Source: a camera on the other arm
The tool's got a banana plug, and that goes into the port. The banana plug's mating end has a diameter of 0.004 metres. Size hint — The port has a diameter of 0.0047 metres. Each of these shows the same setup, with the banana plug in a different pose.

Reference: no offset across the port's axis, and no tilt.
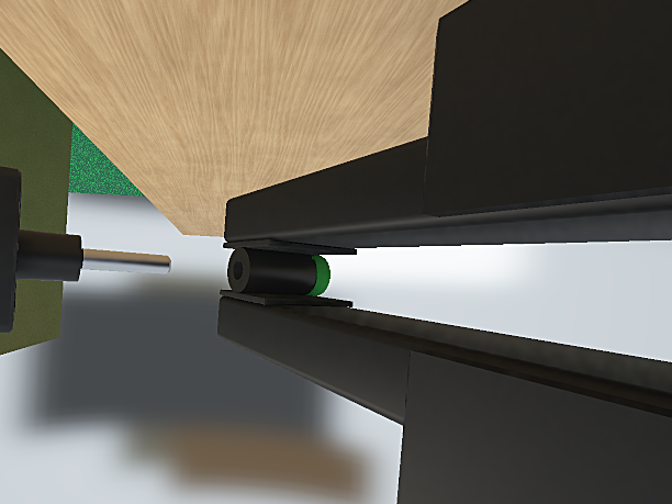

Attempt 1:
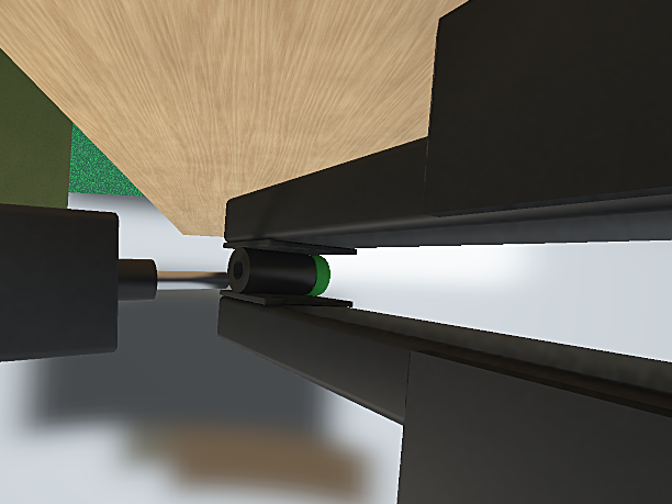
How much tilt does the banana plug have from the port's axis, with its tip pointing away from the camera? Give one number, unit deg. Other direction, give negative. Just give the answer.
-1

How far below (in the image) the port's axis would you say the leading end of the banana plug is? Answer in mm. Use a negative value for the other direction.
2.6

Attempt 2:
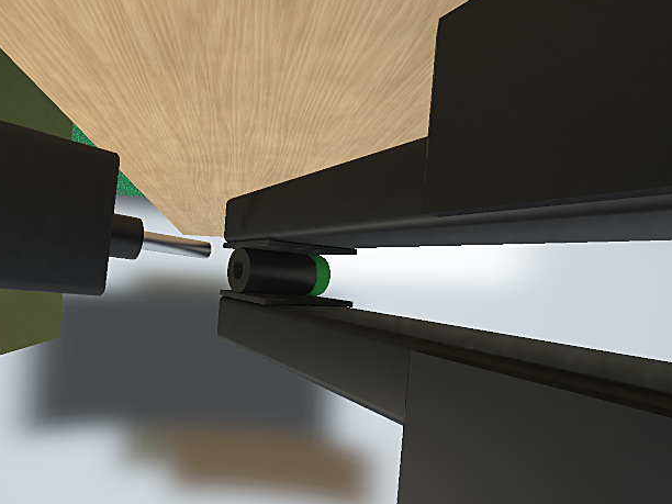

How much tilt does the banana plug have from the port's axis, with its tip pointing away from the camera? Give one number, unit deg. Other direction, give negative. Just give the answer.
6

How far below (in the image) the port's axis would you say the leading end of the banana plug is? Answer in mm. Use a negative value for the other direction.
-3.9

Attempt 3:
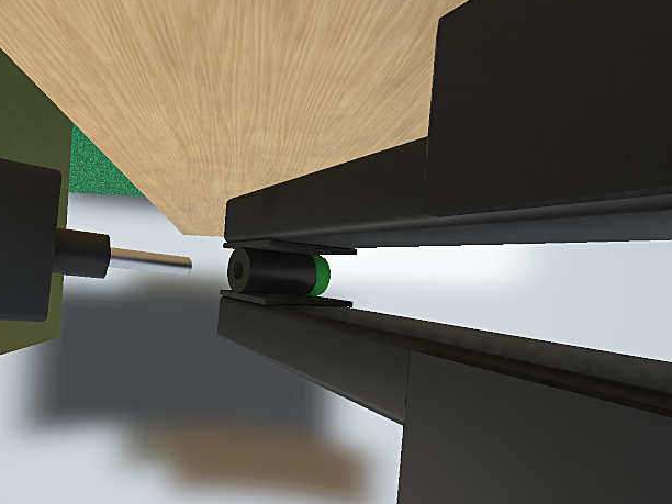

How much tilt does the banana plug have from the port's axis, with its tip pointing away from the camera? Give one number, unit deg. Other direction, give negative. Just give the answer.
-1

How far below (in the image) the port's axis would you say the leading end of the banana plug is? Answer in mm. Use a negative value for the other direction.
0.0

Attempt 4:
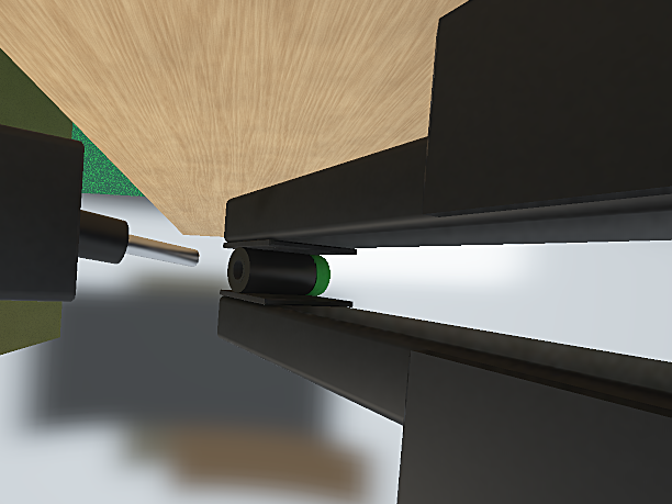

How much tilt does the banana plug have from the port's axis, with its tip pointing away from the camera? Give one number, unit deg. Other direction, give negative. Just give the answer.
8

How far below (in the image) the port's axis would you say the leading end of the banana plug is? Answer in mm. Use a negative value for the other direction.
-1.8

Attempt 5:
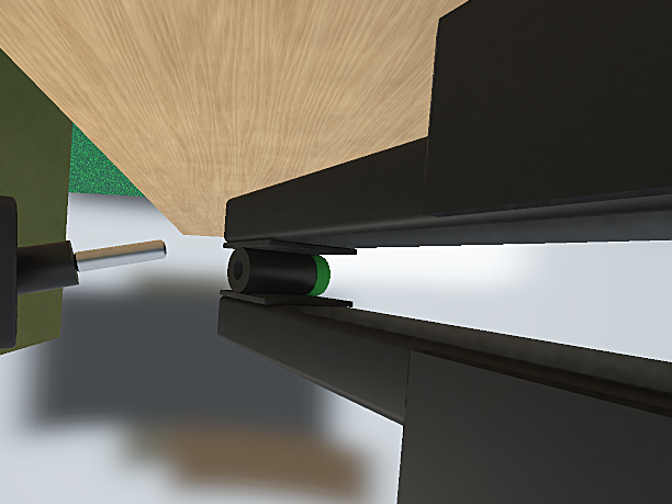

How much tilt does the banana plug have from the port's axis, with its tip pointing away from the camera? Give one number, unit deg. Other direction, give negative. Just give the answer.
-9

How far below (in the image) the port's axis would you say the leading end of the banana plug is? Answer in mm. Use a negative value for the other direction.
-3.4

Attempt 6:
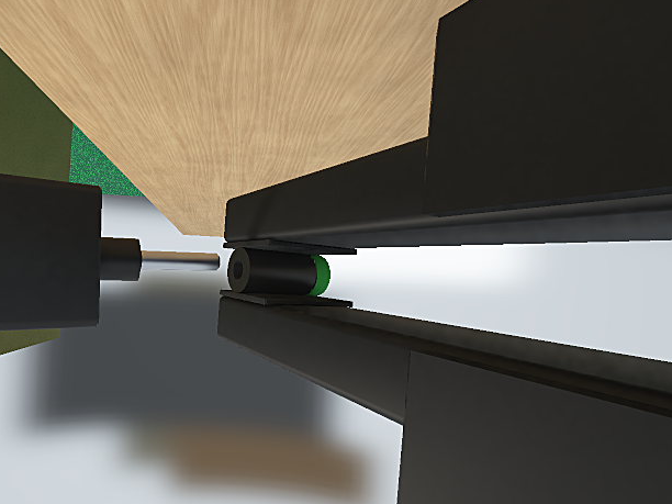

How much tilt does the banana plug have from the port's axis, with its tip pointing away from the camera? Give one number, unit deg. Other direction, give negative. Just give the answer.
-6

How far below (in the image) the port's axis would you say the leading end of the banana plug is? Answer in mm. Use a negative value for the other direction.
-1.5

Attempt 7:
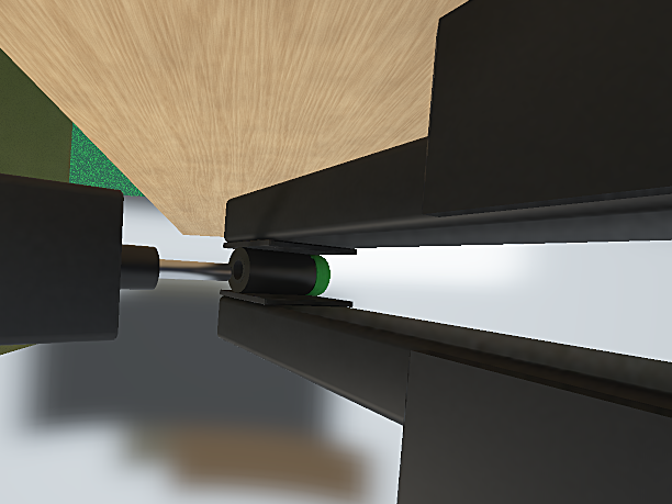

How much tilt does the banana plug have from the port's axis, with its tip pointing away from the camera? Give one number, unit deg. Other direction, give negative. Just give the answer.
2

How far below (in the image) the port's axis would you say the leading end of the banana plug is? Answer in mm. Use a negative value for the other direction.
0.7
